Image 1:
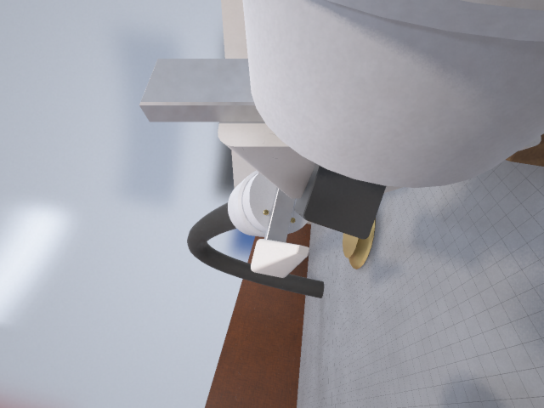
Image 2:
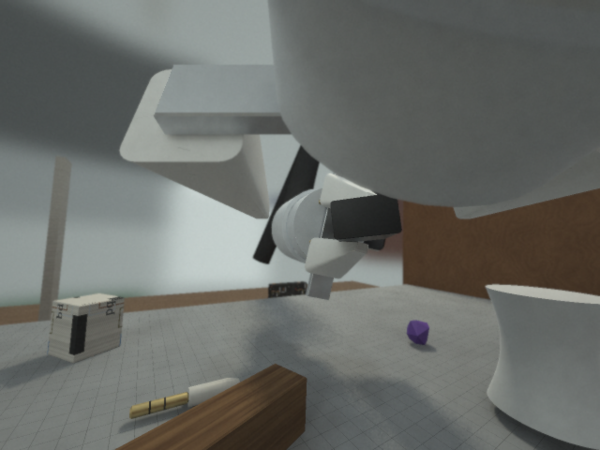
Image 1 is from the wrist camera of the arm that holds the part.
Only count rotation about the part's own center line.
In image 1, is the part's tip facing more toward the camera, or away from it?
away

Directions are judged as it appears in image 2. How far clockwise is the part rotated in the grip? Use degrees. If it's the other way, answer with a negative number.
-18
